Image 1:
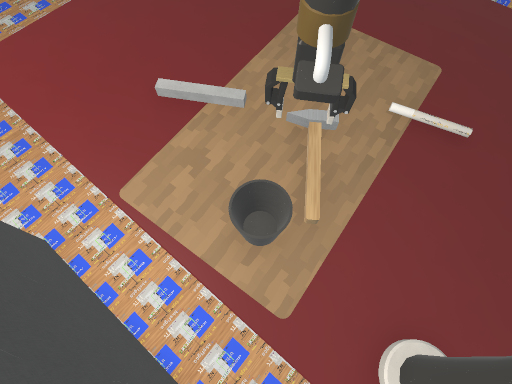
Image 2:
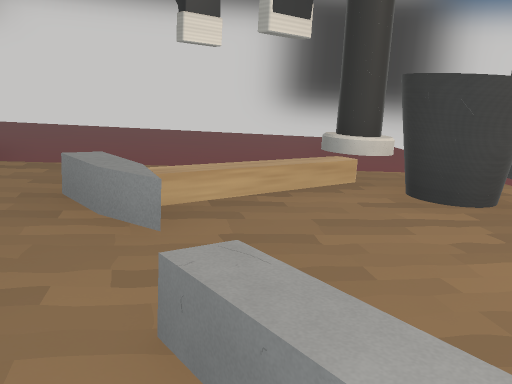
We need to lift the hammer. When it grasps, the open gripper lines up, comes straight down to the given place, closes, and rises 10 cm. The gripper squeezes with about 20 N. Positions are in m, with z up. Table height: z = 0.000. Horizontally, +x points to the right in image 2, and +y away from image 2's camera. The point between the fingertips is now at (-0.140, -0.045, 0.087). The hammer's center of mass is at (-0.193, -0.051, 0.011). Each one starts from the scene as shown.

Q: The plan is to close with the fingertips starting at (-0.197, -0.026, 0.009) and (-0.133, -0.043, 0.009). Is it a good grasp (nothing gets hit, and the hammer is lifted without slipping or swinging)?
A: No

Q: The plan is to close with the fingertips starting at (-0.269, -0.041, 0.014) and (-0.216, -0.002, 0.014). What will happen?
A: The fingers miss it, and close on air.

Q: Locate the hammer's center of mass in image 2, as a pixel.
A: (130, 182)

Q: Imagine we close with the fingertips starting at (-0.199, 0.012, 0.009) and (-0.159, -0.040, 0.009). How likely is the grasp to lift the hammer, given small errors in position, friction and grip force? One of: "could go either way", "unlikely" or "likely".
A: could go either way

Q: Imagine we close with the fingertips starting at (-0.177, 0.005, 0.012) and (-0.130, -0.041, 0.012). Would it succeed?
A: Yes

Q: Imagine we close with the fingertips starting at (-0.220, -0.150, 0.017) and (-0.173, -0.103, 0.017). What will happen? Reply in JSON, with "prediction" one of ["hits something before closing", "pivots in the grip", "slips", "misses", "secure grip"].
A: {"prediction": "hits something before closing"}

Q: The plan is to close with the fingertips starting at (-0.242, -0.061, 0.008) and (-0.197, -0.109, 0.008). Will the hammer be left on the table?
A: Yes.

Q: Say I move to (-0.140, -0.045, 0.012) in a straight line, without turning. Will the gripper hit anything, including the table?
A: Yes.
